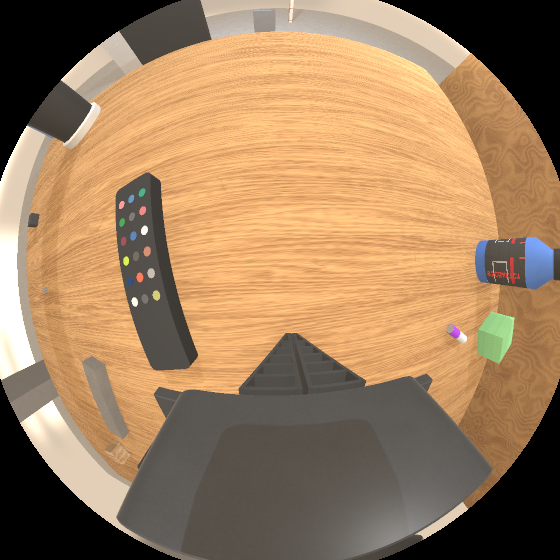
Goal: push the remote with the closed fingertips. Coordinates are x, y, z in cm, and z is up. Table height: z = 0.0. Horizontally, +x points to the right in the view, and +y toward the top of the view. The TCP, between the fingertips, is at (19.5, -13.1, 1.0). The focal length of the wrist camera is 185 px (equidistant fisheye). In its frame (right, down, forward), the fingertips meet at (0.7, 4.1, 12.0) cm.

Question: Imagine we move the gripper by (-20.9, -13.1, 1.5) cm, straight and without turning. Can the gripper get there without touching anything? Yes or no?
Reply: Yes

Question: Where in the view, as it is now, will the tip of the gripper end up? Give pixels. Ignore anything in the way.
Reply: (115, 421)
